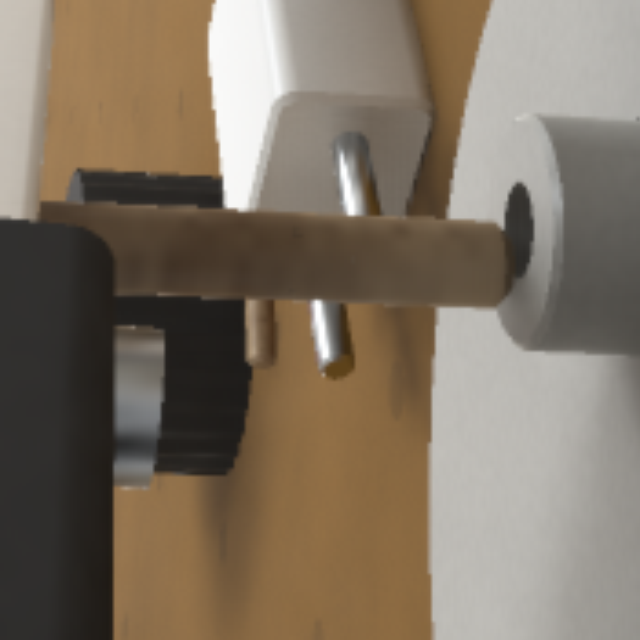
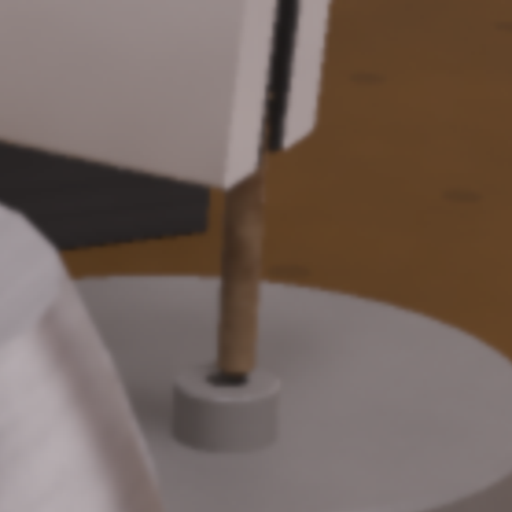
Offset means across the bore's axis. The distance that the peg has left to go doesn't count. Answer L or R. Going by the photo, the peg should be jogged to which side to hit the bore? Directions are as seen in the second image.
L
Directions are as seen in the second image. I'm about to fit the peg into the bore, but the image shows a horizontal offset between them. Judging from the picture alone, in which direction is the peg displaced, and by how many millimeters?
Right, 1.0 mm.
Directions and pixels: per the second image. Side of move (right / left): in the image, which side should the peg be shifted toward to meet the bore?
Left
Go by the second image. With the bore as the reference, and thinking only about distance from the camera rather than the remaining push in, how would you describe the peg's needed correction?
Closer to the camera
